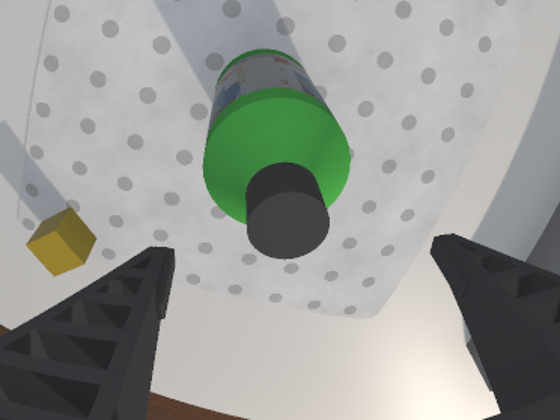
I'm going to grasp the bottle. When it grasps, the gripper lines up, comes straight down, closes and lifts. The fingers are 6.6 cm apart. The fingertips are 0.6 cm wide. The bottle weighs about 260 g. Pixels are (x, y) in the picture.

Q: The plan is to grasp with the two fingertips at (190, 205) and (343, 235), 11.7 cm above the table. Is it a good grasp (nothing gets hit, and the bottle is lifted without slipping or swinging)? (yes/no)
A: no
